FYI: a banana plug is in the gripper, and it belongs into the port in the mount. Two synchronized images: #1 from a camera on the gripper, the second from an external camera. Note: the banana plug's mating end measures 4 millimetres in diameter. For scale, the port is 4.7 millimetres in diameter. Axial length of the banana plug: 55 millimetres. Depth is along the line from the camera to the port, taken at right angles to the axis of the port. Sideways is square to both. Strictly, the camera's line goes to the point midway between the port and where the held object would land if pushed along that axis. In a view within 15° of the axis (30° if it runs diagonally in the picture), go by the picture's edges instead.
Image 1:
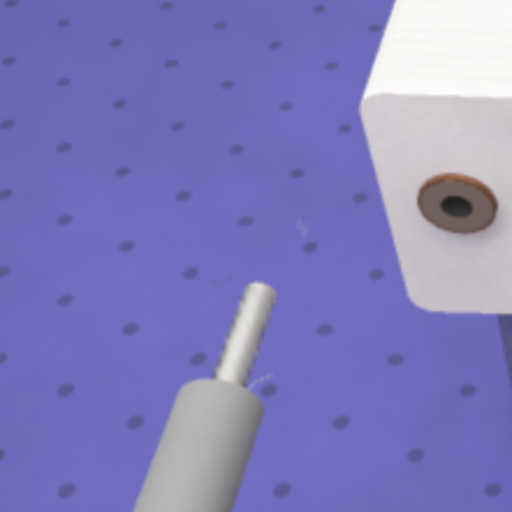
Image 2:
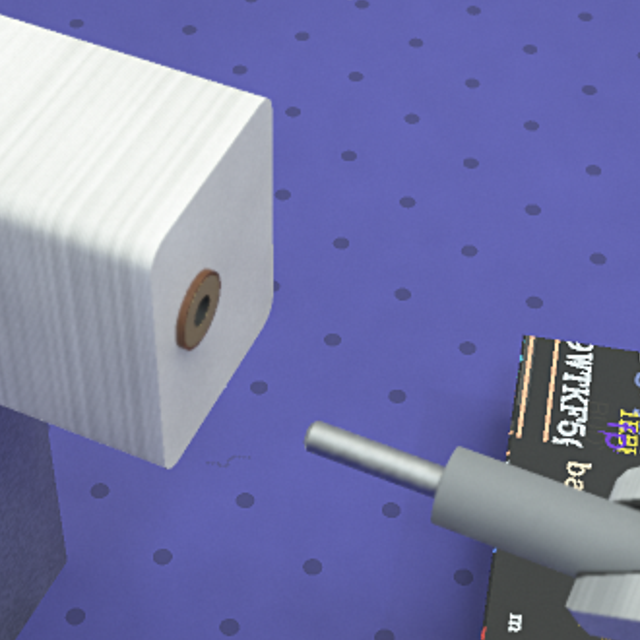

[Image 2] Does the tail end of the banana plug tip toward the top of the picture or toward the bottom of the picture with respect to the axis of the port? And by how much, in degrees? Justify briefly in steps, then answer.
Leading end at (308, 434)
30 mm back along its center line: (541, 520)
If it were straight, that would be at (541, 519)
The difference has a component of 0.2 px toward the bottom of the picture
At about 8.59 px/mm, that's 0.2 / 8.59 = 0.0 mm
Its tail end leans asin(0.0 / 30) = 0° that way
Answer: 0 degrees
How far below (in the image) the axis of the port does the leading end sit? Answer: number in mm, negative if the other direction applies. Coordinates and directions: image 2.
10.2
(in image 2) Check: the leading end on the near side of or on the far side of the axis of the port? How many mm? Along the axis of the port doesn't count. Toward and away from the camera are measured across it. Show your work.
Image 2: leading end at (308, 434), port at (201, 310)
Image 1: leading end at (261, 289), port at (456, 206)
Let g be the gap along the axis, d the offset away from image 2's camera, and s the offset downward in image 2
s ≈ 10.2 mm
In image 2 it looks 17.3 mm out along the axis: 0.95 g + 0.33 d - 0.01 s = 17.3
In image 1 it looks -21.0 mm across the axis (right is positive): 0.81 d - 0.58 s = -21.0
Solving: g = 24.8 mm, d = -18.6 mm
Answer: near side, 18.6 mm
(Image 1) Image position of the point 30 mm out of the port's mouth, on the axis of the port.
(417, 368)
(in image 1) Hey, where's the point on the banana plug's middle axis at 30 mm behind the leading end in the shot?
(191, 489)
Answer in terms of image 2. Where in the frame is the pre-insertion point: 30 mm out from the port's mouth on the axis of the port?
(405, 383)
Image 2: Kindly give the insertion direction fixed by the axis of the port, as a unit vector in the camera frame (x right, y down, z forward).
[-0.91, -0.30, 0.28]
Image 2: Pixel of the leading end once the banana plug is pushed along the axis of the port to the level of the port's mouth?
(129, 368)
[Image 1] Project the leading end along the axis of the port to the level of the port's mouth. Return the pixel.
(309, 158)
